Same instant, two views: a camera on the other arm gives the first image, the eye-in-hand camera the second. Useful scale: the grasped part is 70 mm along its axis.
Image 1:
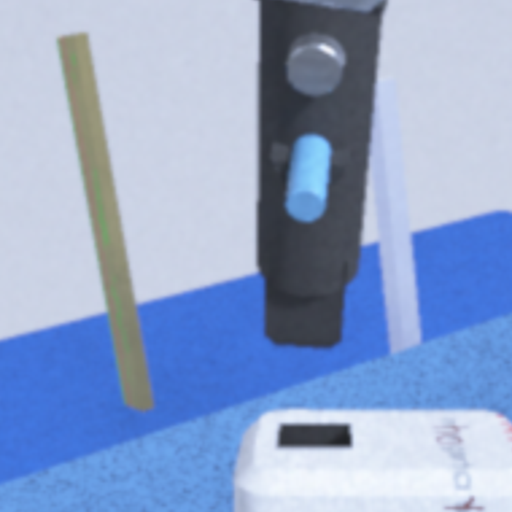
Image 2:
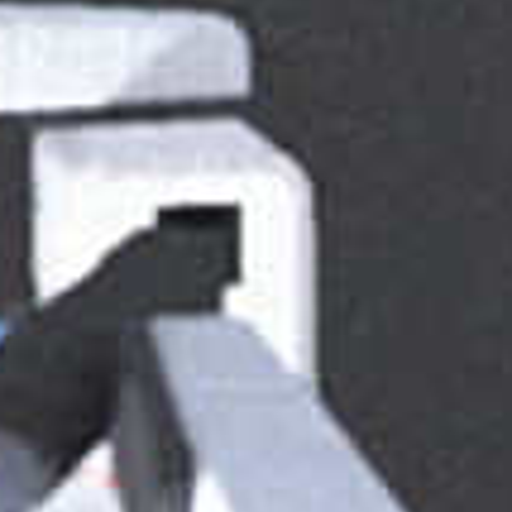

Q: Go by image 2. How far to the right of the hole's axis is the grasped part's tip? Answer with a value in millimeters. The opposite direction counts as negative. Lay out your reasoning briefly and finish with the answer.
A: Leading end at [191, 266], hole at [198, 245]
Gap along the axis ≈ 11.3 mm
Pushed straight in, it lands at [168, 236]
Its miss has a component of 31.0 px to the left
Scale that way ≈ 12.24 px/mm
Offset = 31.0 / 12.24 = 2.5 mm
Answer: -2.5

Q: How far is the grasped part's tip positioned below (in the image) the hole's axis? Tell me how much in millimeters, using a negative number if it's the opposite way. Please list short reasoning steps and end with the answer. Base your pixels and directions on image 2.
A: Leading end at [191, 266], hole at [198, 245]
Gap along the axis ≈ 11.3 mm
Pushed straight in, it lands at [168, 236]
Its miss has a component of 9.3 px toward the top of the picture
Scale that way ≈ 12.05 px/mm
Offset = 9.3 / 12.05 = 0.8 mm
Answer: -0.8

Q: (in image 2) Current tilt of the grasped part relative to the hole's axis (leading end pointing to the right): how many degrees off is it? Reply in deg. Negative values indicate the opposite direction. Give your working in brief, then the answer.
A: Leading end at [191, 266]
30 mm back along its center line: [47, 393]
If it were straight, that would be at [272, 373]
The difference has a component of 217.2 px to the left
At about 16.18 px/mm, that's 217.2 / 16.18 = 13.4 mm
Its tail end leans asin(13.4 / 30) = 27° that way, so its leading end points to the right
Answer: +27

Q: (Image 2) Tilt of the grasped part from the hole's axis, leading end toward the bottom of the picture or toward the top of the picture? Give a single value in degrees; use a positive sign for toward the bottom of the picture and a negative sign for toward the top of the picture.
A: -4

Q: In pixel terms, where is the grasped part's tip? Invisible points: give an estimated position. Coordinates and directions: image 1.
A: [304, 329]

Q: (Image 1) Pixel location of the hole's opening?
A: [314, 435]

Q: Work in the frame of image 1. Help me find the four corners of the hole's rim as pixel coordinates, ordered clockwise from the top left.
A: [279, 423], [351, 423], [352, 449], [275, 448]

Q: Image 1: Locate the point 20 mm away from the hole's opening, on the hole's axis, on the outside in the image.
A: [314, 231]

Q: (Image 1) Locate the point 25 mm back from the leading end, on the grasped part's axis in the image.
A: [317, 82]

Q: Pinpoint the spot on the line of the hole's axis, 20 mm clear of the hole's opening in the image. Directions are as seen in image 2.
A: [246, 303]

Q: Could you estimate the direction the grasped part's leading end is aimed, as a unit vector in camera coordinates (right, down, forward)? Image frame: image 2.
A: [0.45, -0.16, 0.88]

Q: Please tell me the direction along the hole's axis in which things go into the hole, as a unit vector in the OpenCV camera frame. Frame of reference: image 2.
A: [0.00, -0.09, 1.00]

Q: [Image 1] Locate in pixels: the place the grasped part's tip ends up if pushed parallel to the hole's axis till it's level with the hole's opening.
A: [305, 444]

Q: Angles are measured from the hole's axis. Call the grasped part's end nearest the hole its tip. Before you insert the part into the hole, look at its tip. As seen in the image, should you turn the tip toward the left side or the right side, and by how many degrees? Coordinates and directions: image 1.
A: The right side, 3 degrees

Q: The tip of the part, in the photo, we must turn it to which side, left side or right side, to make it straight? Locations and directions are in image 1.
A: right
